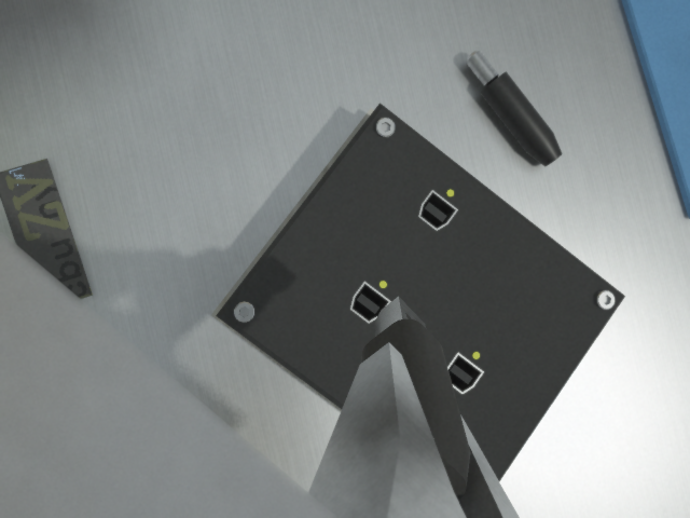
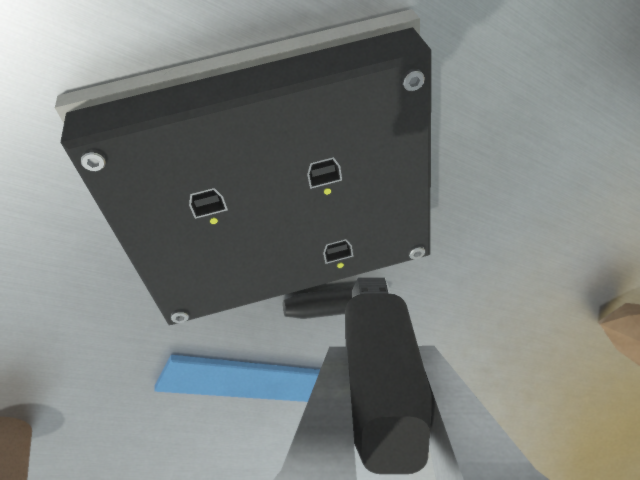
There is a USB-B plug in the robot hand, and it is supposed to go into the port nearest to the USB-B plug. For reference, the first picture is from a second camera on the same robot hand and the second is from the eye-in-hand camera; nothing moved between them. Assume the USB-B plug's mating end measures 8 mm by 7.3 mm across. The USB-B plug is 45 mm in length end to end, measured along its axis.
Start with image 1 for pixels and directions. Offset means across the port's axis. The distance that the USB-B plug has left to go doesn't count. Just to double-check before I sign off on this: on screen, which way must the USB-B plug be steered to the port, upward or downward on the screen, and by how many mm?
Upward, 2 mm
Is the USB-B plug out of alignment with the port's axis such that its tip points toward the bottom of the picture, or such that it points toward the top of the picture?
up
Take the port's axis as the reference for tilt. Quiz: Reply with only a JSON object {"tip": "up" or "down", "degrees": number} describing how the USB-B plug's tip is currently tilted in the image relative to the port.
{"tip": "up", "degrees": 25}
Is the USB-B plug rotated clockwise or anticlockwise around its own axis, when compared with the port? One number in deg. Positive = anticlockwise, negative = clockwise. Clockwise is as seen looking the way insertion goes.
-10
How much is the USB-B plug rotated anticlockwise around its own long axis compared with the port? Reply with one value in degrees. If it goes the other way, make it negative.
-10
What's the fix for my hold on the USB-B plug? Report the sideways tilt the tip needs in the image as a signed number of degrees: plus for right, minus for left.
-7°
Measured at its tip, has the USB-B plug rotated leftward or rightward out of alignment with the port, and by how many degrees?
Rightward, 7°
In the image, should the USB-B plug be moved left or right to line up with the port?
Right
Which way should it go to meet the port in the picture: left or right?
Right
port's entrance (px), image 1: (368, 303)
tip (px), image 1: (397, 320)
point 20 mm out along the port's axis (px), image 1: (381, 305)
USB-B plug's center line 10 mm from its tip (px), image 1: (401, 346)
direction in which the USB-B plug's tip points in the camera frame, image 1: [0.01, -0.38, 0.93]
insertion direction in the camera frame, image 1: [-0.12, 0.05, 0.99]
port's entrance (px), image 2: (324, 172)
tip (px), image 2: (371, 292)
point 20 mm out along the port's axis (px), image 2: (342, 221)
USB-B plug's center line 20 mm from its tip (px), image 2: (379, 345)
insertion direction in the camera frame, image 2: [-0.22, -0.68, 0.69]
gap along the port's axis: 4.6 cm
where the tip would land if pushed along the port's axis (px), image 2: (322, 164)
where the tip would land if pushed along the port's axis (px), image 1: (363, 312)
